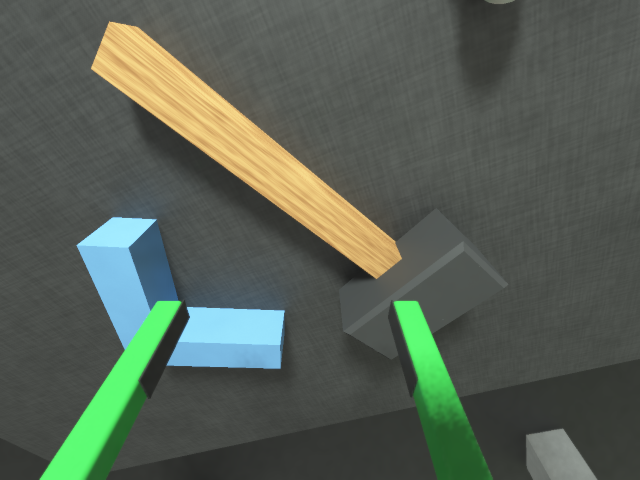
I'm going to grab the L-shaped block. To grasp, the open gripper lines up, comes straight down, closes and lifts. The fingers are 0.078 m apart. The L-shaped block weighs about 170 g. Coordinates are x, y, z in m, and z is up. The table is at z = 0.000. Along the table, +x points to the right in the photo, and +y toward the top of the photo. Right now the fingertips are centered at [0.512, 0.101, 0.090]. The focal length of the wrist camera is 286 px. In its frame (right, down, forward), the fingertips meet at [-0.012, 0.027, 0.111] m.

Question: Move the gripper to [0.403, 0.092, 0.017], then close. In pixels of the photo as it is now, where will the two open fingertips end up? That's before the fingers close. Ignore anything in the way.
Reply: [57, 232] and [185, 233]

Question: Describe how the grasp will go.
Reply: It's held firmly, and lifts cleanly.
